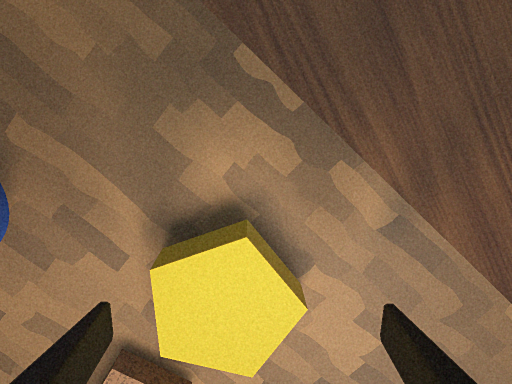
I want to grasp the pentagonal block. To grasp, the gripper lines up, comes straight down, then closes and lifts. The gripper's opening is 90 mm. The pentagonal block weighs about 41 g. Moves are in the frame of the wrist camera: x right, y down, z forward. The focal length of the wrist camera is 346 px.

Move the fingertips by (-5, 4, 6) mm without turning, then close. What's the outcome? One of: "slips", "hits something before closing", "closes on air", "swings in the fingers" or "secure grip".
closes on air
